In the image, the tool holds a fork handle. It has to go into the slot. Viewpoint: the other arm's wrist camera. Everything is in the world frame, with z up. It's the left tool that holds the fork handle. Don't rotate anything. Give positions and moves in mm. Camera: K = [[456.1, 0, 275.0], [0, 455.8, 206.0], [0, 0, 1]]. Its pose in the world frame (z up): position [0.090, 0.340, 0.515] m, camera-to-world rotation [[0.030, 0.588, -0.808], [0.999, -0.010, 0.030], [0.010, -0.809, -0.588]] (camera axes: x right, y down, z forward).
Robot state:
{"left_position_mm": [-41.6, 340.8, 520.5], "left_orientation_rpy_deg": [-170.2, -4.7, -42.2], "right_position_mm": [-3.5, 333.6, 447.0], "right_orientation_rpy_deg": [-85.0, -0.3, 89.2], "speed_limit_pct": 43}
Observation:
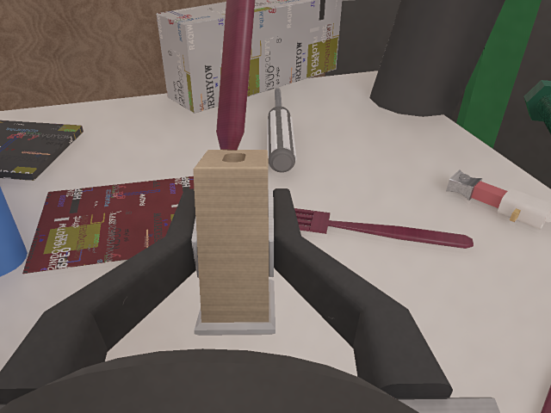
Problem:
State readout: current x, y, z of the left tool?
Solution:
[-41.6, 340.8, 520.5]
